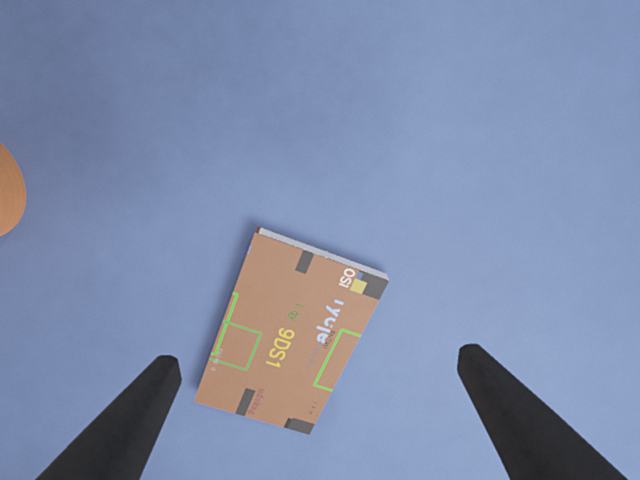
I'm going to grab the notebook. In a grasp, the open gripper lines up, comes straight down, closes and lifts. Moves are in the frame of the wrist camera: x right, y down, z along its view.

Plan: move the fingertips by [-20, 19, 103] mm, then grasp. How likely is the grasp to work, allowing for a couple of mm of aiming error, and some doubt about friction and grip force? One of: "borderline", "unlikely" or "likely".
borderline
